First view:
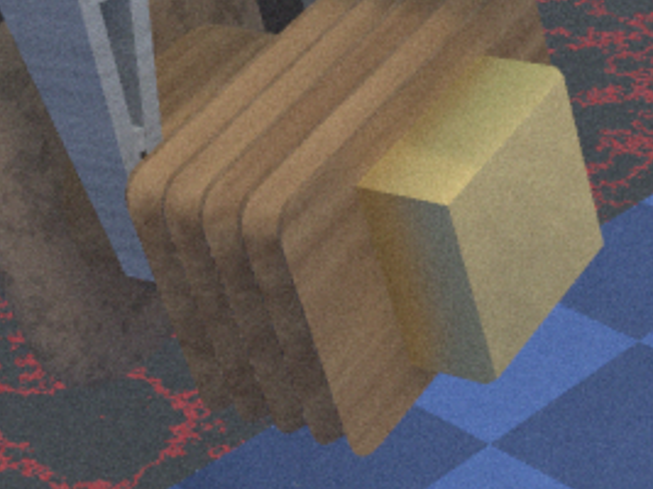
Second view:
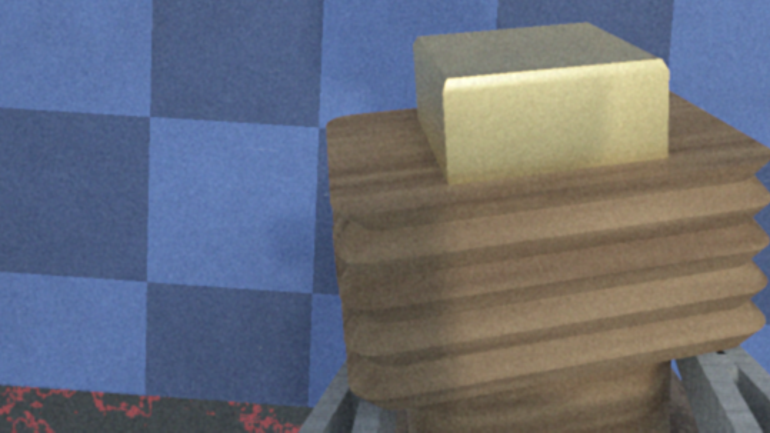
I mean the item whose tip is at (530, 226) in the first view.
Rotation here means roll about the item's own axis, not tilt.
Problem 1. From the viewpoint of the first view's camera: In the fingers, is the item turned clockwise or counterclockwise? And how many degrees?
counterclockwise, 12°
